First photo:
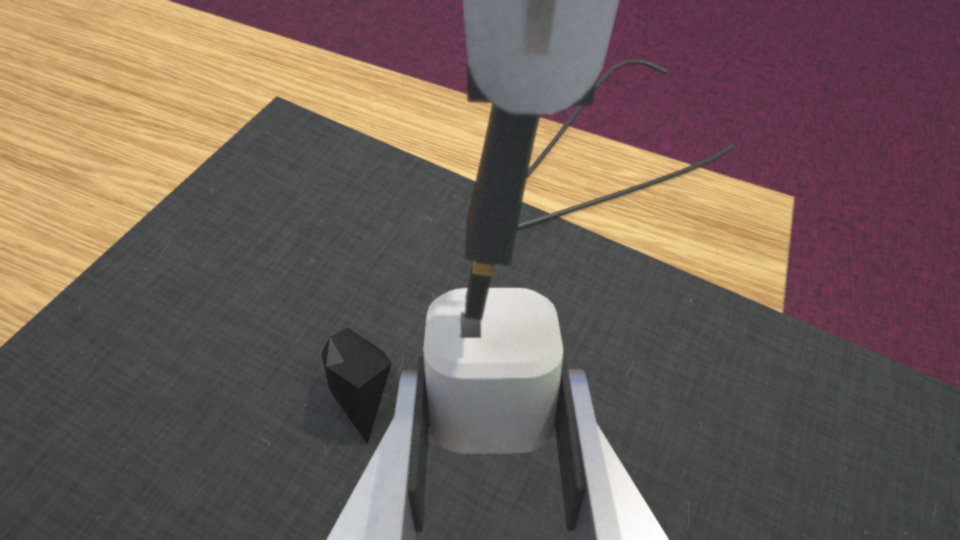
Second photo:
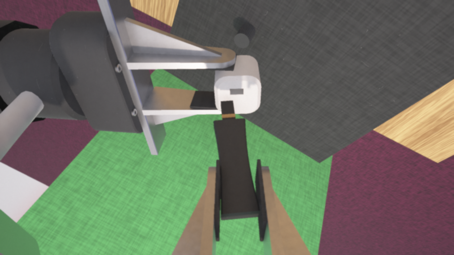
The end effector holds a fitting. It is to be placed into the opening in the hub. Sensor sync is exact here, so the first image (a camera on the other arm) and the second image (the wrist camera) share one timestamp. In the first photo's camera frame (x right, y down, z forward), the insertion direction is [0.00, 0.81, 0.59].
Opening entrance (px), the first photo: x=470, y=324
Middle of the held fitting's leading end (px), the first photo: x=473, y=308
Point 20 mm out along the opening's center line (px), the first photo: x=469, y=244
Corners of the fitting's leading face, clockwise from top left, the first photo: x=465, y=297, x=482, y=299, x=481, y=321, x=464, y=318
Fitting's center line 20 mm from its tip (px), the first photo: x=492, y=215
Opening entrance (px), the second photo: x=236, y=91
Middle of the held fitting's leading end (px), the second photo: x=226, y=102
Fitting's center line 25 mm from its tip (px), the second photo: x=231, y=139
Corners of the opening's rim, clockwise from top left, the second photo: x=229, y=89, x=243, y=88, x=243, y=94, x=230, y=94
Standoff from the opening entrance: 9.1 mm
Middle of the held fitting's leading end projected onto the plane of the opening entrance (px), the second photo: x=226, y=92
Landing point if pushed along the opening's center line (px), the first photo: x=473, y=343
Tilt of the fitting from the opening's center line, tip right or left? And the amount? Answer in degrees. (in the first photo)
10° left
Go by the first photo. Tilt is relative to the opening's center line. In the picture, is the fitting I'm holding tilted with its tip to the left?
Yes
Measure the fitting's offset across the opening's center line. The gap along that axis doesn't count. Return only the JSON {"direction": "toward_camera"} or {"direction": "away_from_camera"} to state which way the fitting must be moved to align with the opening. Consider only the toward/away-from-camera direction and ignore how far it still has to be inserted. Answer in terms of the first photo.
{"direction": "away_from_camera"}
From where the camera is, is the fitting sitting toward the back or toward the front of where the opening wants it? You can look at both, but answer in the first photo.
front
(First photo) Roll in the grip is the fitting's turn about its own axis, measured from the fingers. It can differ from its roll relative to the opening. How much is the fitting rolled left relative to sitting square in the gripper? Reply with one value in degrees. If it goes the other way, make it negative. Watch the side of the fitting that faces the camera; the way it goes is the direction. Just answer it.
0
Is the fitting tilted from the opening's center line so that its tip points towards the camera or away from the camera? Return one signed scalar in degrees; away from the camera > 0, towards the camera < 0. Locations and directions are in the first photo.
-5
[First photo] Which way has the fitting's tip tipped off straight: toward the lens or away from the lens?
Toward the lens, by 5°.
